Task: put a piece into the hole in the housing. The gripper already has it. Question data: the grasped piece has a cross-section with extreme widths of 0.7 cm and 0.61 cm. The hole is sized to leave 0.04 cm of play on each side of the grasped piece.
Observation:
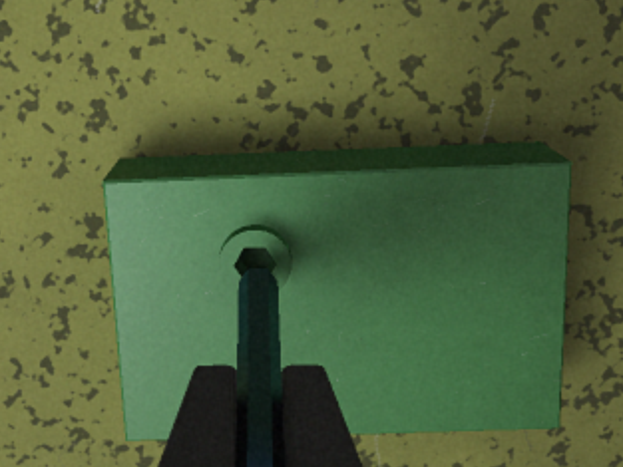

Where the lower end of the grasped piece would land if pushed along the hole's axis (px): (258, 270)
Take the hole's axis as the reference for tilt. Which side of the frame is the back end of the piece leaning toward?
Right
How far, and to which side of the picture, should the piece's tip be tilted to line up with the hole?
2° to the right
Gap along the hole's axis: 5 mm
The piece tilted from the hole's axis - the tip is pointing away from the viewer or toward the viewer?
Toward
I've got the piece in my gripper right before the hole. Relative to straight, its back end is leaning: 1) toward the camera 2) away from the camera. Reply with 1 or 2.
2
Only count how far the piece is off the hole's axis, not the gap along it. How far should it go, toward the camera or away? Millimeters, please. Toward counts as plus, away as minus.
+1 mm
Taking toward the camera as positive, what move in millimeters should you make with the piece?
1 mm
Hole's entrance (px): (255, 265)
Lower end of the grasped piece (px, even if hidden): (258, 280)
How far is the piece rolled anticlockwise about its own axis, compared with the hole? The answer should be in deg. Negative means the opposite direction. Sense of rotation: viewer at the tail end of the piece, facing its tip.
-2
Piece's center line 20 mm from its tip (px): (258, 362)
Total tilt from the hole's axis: 21 deg
